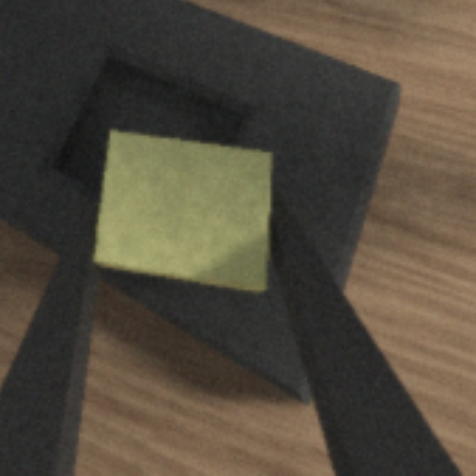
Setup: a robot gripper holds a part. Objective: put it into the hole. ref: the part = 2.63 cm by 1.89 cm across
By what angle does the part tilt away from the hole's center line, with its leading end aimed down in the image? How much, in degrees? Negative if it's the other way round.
-6

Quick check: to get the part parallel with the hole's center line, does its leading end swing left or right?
Right

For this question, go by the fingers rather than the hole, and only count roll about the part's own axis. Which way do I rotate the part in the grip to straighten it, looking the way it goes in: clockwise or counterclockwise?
counterclockwise

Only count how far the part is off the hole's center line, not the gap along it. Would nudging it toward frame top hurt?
No

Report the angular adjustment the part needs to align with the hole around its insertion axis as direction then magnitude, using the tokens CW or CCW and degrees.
CW 19

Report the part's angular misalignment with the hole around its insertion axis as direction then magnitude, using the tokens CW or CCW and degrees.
CCW 19
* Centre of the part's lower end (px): (185, 218)
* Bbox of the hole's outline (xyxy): [49, 51, 244, 243]
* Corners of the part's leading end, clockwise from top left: (120, 151), (261, 171), (256, 291), (105, 266)
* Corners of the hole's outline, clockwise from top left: (106, 51), (244, 113), (192, 243), (49, 164)
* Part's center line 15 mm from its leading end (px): (184, 209)
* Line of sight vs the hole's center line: 19°
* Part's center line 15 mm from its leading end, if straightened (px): (168, 200)
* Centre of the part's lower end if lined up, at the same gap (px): (129, 118)
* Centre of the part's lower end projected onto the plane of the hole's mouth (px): (198, 232)
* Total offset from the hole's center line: 20.5 mm
